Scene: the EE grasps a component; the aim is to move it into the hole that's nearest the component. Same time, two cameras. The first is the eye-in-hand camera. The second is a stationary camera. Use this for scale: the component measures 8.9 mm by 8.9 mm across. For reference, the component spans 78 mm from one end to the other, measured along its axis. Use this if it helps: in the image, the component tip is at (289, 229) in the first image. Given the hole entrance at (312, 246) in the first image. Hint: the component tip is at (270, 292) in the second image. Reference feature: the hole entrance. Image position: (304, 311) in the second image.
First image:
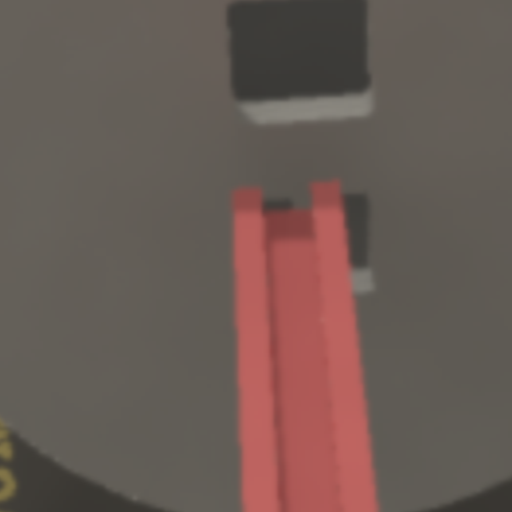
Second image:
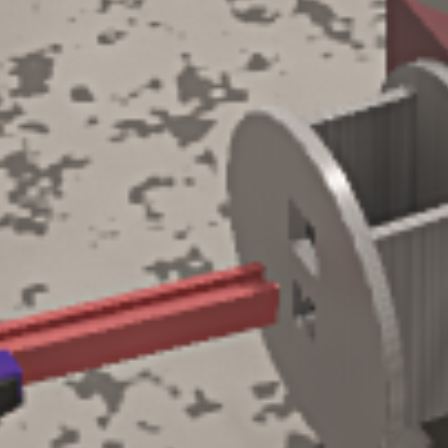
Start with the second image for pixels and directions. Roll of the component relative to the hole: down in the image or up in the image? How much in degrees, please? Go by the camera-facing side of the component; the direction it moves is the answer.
0.6 degrees up

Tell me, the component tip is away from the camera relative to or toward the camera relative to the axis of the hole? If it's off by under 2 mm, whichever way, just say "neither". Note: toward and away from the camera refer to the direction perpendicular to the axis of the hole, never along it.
Toward

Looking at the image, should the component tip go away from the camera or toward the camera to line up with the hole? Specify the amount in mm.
2.6 mm away

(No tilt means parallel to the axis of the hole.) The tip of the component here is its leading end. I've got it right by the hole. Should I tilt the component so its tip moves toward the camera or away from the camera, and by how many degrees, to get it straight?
Tip toward the camera, 3.2°

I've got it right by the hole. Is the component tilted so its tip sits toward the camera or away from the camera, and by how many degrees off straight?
Tip away from the camera, 3.2°

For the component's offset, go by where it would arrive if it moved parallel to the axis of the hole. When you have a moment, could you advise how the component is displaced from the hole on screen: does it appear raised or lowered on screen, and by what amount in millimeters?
Raised, 5.6 mm

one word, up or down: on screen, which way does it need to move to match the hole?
down
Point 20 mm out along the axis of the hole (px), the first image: (324, 378)
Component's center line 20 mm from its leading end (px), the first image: (298, 345)
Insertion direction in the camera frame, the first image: [-0.07, -0.41, 0.91]
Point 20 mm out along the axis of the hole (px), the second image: (212, 341)
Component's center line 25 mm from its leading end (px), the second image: (153, 320)
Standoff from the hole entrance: 6.4 mm
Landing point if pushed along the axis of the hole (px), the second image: (299, 282)
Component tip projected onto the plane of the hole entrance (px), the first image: (286, 190)

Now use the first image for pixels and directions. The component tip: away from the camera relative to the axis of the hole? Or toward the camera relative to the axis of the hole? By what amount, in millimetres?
5.9 mm toward
